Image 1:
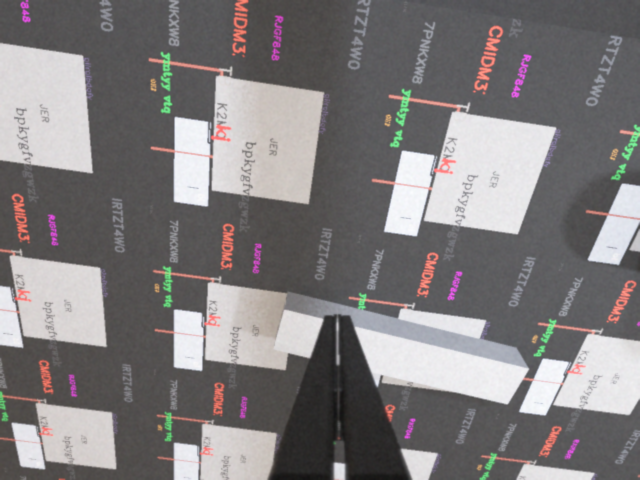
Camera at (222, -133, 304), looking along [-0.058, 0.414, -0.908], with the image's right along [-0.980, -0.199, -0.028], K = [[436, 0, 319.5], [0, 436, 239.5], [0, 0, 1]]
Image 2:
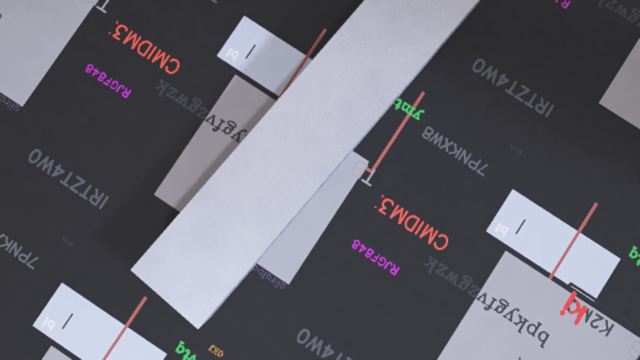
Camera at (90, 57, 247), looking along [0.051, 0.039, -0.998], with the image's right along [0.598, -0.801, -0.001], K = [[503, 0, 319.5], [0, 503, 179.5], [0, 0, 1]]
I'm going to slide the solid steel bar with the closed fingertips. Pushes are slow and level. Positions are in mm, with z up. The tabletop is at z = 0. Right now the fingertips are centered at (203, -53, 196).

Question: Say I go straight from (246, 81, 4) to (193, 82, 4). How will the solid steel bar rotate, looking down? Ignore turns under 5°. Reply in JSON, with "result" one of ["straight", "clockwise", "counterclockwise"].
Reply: {"result": "straight"}
